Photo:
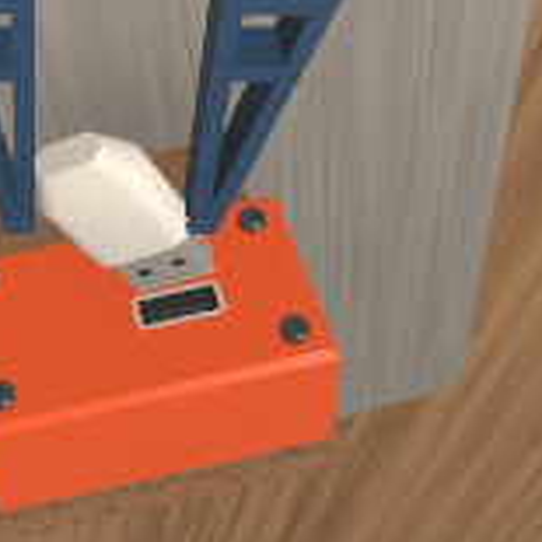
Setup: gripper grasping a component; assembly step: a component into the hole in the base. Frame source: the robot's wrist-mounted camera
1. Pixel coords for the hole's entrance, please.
x=178, y=305
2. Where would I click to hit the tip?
x=176, y=271
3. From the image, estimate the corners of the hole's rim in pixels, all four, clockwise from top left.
x=136, y=301, x=212, y=284, x=221, y=308, x=143, y=326
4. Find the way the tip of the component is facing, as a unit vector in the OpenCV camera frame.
[0.49, 0.48, 0.73]
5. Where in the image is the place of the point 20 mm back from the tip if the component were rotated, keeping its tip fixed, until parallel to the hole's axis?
x=170, y=183
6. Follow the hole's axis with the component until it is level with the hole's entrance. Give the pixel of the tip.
x=178, y=305
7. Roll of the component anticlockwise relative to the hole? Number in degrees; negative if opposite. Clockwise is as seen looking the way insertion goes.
-10.0
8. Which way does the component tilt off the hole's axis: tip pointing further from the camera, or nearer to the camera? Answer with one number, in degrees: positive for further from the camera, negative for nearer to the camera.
7.0
